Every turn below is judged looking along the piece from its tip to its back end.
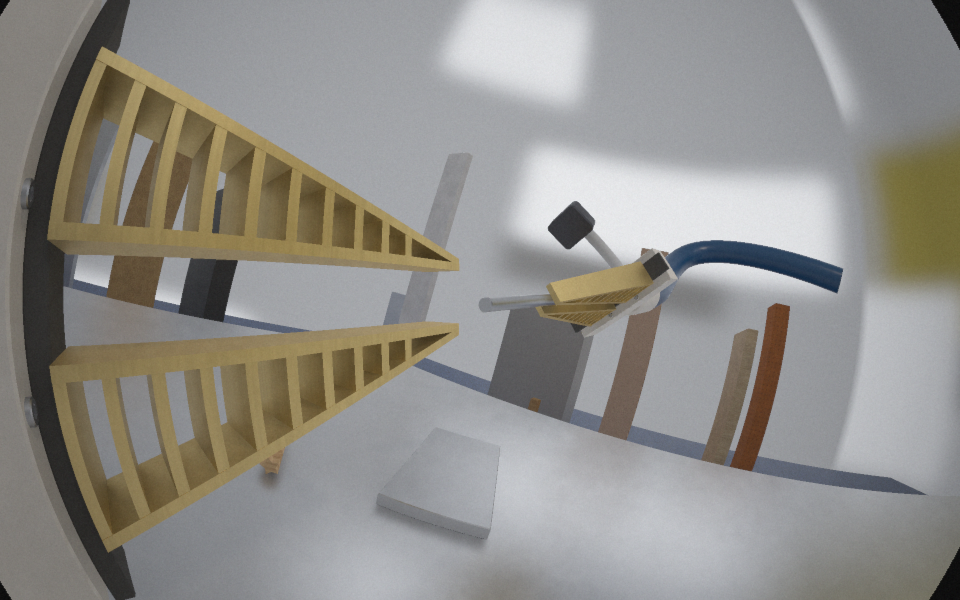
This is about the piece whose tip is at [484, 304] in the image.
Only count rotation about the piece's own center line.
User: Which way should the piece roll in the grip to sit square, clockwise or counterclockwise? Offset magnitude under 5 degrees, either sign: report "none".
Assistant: counterclockwise
